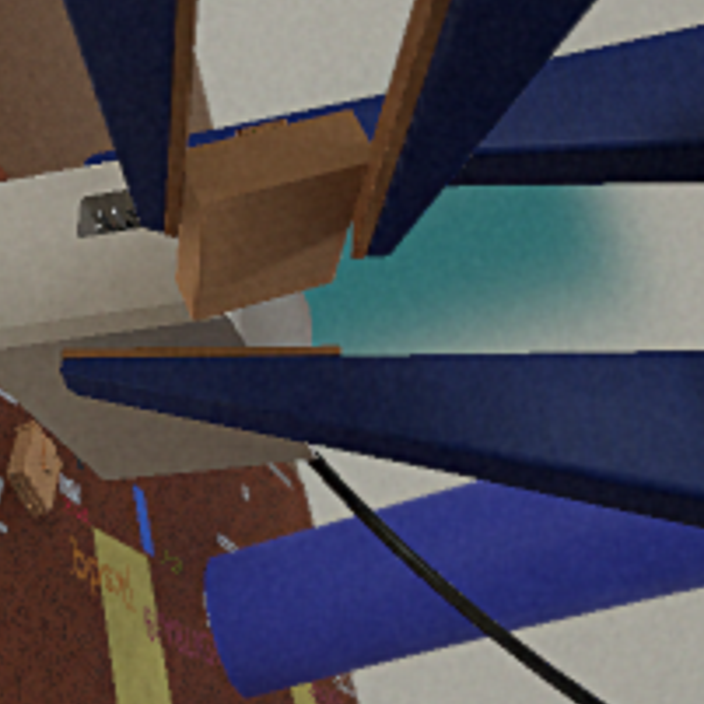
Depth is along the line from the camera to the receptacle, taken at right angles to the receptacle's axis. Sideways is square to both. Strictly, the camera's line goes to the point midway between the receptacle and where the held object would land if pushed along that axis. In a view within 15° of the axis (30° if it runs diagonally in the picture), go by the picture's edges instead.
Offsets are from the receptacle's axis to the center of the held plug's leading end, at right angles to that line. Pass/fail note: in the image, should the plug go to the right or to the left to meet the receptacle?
To the left
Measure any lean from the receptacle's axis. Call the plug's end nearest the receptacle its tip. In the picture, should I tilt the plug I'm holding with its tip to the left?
No
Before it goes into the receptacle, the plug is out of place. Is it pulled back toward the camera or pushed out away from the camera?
Pulled back
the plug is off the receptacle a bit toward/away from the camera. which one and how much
toward, 28.8 mm
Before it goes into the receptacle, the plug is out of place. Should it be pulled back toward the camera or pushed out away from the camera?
Pushed out
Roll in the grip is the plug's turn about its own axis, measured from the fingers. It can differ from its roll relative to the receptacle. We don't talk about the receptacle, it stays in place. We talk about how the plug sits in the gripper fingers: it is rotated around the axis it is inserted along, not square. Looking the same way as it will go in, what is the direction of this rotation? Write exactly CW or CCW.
CCW
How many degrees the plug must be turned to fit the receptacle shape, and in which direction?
21.4° clockwise
